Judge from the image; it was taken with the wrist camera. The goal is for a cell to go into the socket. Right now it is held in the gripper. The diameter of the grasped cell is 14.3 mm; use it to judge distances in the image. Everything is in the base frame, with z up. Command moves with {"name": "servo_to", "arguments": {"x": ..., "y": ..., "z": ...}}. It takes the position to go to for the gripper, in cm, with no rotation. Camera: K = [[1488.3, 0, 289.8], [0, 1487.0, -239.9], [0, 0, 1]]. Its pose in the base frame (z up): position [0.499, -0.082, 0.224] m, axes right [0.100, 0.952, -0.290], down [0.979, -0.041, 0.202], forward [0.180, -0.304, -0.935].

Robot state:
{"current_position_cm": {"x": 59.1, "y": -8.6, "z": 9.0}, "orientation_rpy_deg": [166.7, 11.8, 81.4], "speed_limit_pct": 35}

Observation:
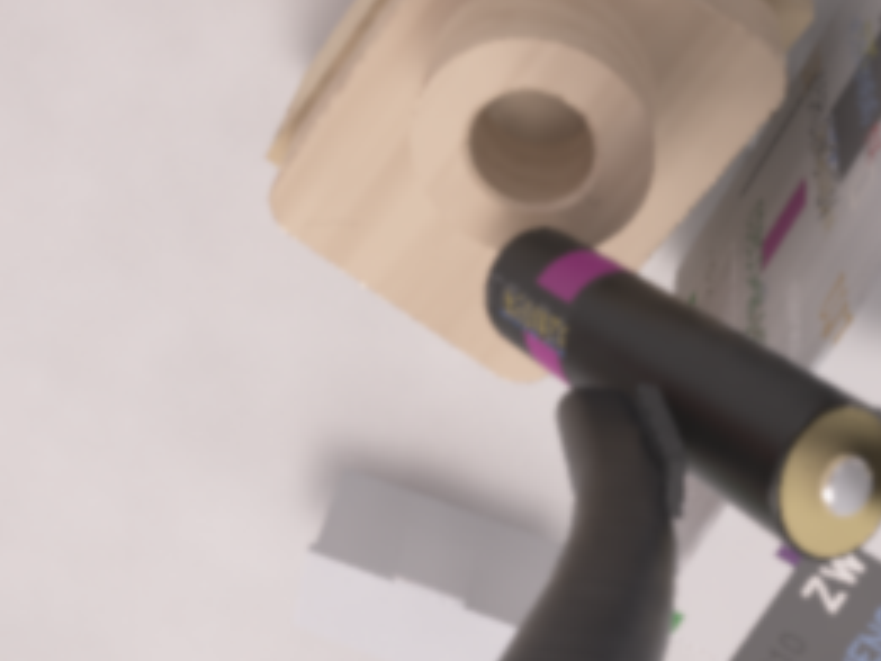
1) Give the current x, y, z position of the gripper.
{"x": 59.1, "y": -8.6, "z": 9.0}
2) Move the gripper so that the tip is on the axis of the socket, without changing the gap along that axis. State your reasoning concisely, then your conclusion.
Now at {"x": 59.1, "y": -8.6, "z": 9.0}
Move by {"x": -1.5, "y": 0.0, "z": 0.1}
x: 59.1 - 1.5 = 57.6
y: -8.6 + 0.0 = -8.6
z: 9.0 + 0.1 = 9.1
Final answer: {"name": "servo_to", "arguments": {"x": 57.6, "y": -8.6, "z": 9.1}}
